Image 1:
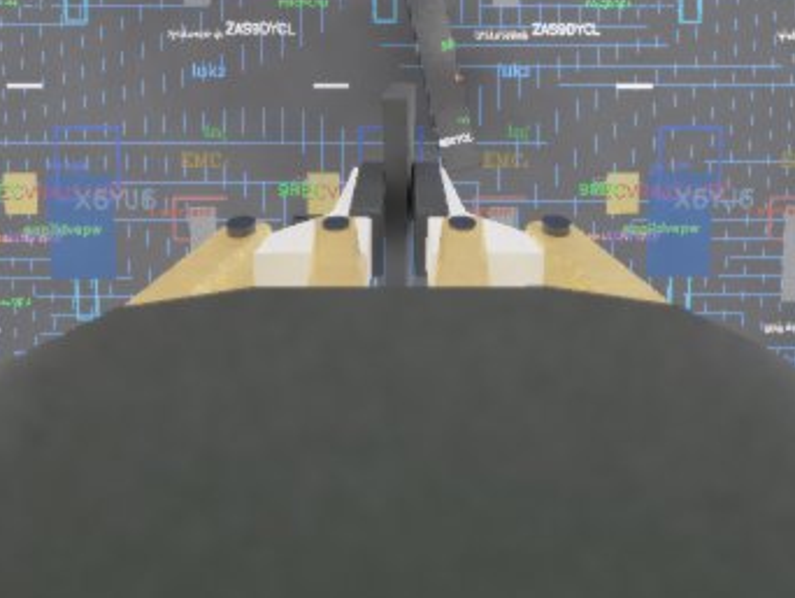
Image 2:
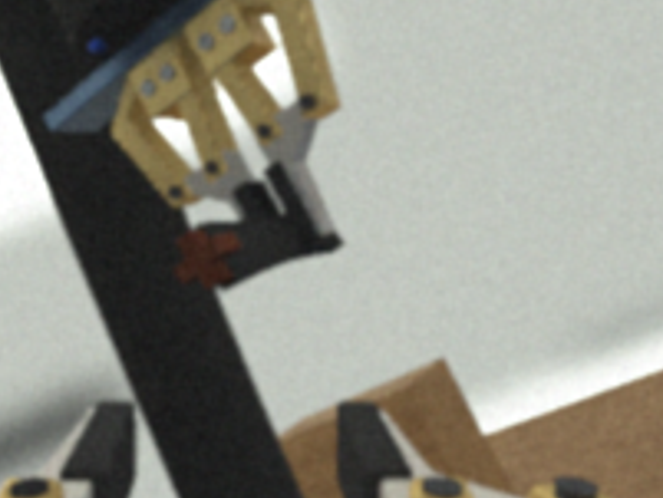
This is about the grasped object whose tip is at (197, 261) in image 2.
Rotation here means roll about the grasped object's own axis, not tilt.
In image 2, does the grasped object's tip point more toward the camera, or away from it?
toward
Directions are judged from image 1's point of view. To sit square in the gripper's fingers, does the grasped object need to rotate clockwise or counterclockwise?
counterclockwise
